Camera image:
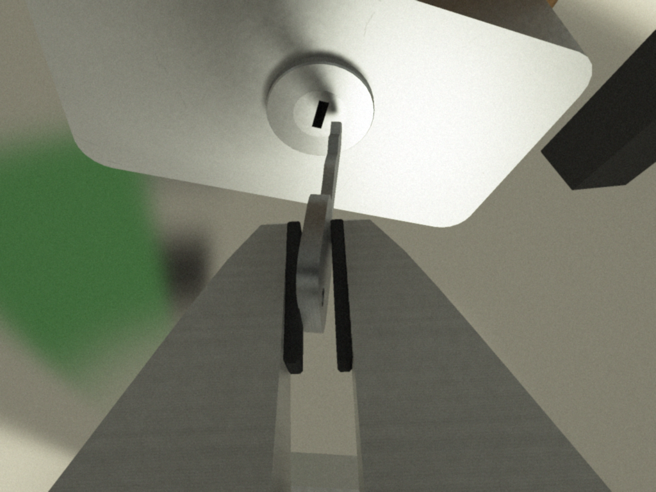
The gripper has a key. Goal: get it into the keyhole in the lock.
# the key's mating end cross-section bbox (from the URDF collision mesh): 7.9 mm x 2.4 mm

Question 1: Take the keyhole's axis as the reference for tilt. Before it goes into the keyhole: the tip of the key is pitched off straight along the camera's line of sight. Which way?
Away from the lens
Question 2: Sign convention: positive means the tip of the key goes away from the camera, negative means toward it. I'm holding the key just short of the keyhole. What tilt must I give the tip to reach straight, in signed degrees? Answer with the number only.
-3.0
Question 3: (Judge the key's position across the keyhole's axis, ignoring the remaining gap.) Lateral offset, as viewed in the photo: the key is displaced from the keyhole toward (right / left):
Right
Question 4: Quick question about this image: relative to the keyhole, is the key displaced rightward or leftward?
It's displaced rightward.
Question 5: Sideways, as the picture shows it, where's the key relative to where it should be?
Too far right
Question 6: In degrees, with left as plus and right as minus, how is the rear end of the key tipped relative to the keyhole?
+5.4°
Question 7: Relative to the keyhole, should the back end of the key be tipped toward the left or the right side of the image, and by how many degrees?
Toward the right side, 5.4 degrees
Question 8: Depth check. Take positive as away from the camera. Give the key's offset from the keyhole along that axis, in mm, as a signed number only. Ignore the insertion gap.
+1.2
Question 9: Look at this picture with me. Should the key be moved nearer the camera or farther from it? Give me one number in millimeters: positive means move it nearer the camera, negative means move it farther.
+1.2 mm
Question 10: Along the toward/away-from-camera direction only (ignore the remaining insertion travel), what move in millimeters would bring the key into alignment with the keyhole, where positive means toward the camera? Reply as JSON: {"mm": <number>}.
{"mm": 1.2}
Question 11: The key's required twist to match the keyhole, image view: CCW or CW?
CW
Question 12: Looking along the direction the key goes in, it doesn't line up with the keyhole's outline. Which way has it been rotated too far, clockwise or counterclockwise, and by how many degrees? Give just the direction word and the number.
counterclockwise 17.5
